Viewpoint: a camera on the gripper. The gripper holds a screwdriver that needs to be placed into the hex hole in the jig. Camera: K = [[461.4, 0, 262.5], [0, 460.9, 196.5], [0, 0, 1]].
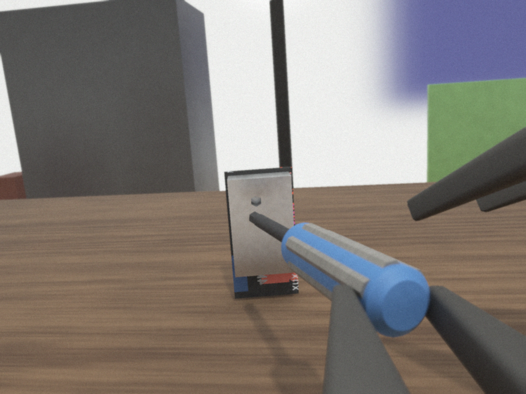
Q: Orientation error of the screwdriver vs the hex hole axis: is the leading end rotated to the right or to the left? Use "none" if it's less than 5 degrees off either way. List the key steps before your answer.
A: Leading end at (254, 217)
50 mm back along its center line: (283, 234)
If it were straight, that would be at (257, 245)
The difference has a component of 26.9 px to the right
At about 2.18 px/mm, that's 26.9 / 2.18 = 12.3 mm
Its tail end leans asin(12.3 / 50) = 14° that way, so its leading end points to the left
Final answer: left

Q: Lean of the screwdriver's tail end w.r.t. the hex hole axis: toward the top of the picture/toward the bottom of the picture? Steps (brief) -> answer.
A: Leading end at (254, 217)
50 mm back along its center line: (283, 234)
If it were straight, that would be at (257, 245)
The difference has a component of 9.0 px toward the top of the picture
At about 2.09 px/mm, that's 9.0 / 2.09 = 4.3 mm
Its tail end leans asin(4.3 / 50) = 5° that way, so its leading end points toward the bottom of the picture
Final answer: up

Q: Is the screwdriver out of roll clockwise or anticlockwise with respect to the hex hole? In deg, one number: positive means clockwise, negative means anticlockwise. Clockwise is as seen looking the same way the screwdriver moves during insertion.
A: +5

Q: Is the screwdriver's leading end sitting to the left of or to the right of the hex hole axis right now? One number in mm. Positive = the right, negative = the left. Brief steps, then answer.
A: Leading end at (254, 217), hex hole at (256, 201)
Gap along the axis ≈ 37.6 mm
Pushed straight in, it lands at (252, 202)
Its miss has a component of 3.2 px to the left
Scale that way ≈ 1.56 px/mm
Offset = 3.2 / 1.56 = 2.1 mm
Final answer: -2.1
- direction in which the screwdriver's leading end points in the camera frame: [-0.29, -0.12, 0.95]
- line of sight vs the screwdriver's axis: 18 degrees
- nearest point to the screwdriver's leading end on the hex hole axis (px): (258, 215)
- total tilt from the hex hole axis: 15 degrees
